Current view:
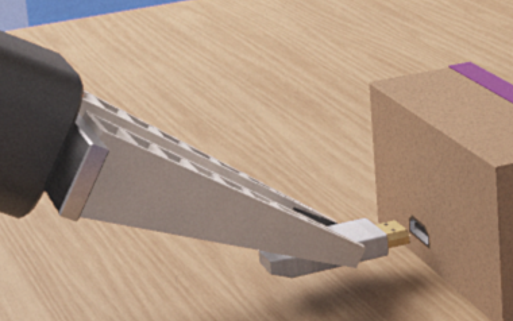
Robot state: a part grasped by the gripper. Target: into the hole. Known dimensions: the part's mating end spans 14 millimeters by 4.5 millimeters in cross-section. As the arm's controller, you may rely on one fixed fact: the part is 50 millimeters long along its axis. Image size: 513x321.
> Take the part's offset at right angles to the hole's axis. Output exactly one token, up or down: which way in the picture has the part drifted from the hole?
up
